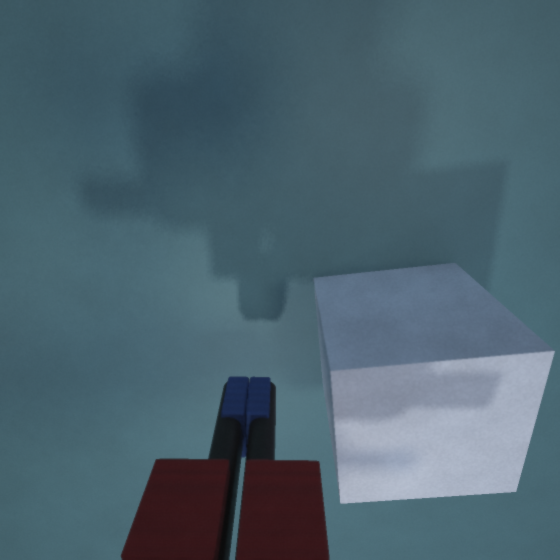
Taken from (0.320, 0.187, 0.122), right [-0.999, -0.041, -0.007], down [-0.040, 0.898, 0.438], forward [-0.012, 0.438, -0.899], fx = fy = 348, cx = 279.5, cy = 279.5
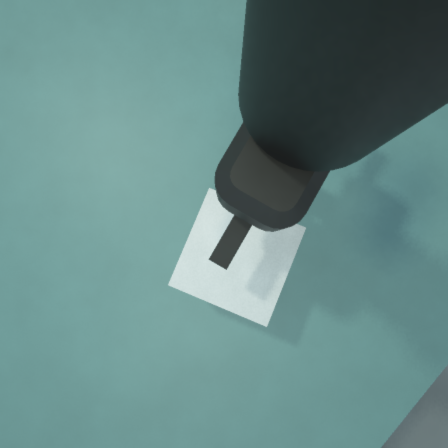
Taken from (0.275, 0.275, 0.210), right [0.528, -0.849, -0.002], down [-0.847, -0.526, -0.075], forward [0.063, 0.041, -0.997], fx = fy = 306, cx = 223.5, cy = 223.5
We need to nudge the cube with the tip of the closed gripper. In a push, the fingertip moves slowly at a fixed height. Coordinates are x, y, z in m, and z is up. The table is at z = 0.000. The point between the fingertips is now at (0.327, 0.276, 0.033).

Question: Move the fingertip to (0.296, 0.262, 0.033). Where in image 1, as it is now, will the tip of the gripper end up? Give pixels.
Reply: (345, 370)

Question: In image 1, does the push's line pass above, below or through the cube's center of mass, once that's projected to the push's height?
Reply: Above it

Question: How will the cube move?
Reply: It slides, and turns clockwise by about 10° (seen from above).
